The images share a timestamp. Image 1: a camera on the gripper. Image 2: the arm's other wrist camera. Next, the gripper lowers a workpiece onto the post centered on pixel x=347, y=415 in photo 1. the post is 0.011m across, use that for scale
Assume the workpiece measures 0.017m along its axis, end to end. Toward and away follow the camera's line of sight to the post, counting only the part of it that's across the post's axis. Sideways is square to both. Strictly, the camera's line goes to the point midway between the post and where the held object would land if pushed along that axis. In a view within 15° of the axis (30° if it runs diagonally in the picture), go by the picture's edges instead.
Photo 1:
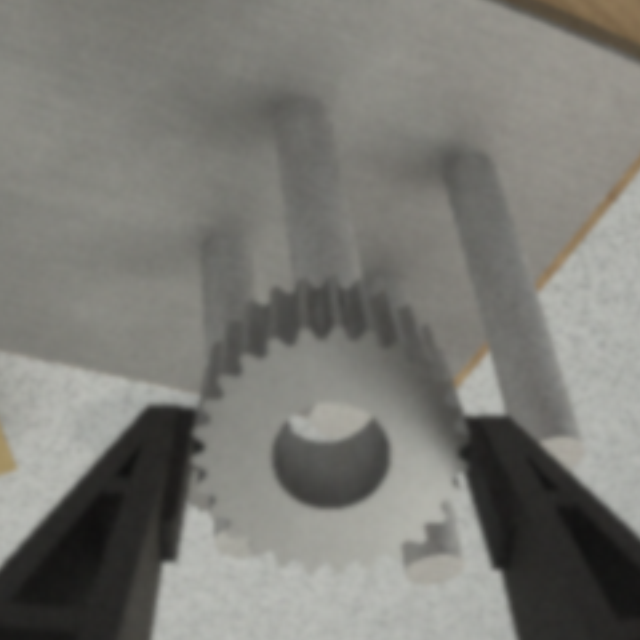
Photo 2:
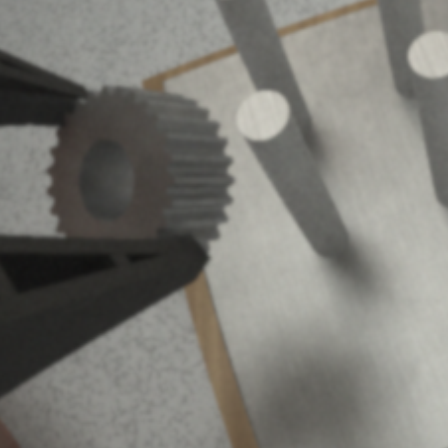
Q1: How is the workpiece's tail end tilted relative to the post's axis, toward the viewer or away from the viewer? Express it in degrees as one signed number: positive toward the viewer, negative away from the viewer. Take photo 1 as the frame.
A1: 29

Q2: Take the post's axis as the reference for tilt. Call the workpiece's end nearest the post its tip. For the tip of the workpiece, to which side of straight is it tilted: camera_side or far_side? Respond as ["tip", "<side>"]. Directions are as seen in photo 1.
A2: ["tip", "far_side"]

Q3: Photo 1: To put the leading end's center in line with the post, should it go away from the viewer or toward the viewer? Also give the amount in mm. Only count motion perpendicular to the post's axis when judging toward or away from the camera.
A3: 23.0 mm away

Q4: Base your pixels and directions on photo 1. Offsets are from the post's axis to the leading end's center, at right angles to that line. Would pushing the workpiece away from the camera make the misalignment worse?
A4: No

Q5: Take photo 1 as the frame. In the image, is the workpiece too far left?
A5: Yes
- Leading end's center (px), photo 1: x=326, y=393
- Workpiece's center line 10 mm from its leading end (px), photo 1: x=329, y=429
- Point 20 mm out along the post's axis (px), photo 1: x=364, y=534
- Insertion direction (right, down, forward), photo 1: [-0.07, -0.74, 0.67]
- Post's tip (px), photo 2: x=262, y=115
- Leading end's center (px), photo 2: x=168, y=180
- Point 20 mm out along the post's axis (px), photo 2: x=235, y=60
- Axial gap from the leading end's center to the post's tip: 13.3 mm
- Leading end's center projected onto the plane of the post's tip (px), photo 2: x=193, y=210
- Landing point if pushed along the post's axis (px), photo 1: x=315, y=312
